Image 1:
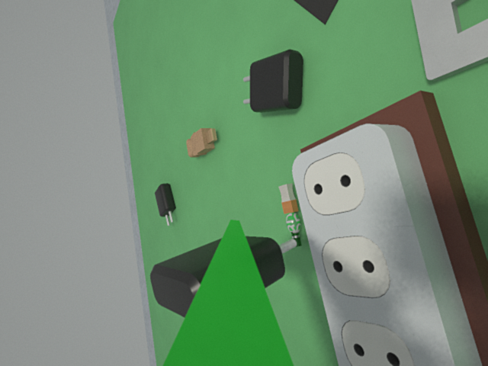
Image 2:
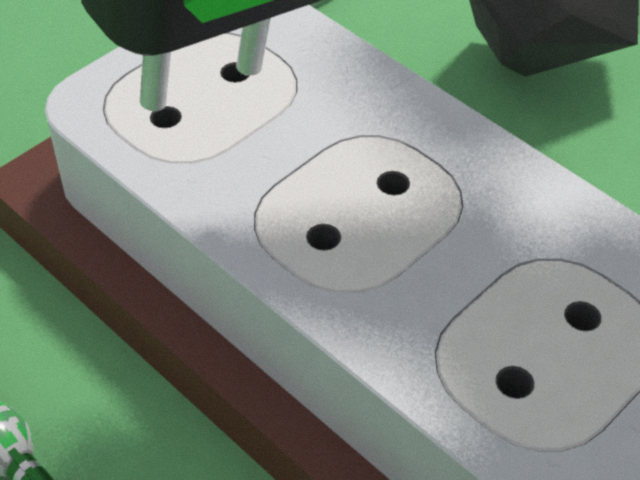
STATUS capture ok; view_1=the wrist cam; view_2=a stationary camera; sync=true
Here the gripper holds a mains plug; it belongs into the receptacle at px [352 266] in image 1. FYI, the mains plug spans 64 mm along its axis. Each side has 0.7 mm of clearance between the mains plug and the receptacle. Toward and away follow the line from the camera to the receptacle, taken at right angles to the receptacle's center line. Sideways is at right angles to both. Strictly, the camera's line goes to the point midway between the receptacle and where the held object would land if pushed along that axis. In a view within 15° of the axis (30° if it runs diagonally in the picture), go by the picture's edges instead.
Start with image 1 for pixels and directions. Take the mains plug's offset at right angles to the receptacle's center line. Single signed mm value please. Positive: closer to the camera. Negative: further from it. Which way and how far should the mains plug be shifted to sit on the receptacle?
13.9

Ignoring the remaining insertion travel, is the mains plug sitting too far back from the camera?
Yes.

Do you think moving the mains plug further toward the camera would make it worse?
No

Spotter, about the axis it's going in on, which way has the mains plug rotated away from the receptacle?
Clockwise

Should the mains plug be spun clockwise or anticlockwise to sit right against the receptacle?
anticlockwise

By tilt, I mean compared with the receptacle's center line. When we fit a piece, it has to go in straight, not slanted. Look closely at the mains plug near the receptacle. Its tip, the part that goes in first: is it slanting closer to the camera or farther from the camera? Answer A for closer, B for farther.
B

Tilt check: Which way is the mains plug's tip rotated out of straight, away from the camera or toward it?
The tip is rotated 5° away from the camera.

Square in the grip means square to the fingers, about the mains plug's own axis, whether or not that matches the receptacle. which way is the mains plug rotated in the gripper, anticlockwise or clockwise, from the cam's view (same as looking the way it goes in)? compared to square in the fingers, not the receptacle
anticlockwise

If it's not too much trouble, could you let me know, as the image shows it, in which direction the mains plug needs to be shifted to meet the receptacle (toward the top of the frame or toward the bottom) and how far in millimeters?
Toward the bottom of the frame, 23.8 mm

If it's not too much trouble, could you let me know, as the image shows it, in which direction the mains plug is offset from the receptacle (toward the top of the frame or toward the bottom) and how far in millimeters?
Toward the top of the frame, 23.8 mm

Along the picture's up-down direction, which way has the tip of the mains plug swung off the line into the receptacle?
Upward
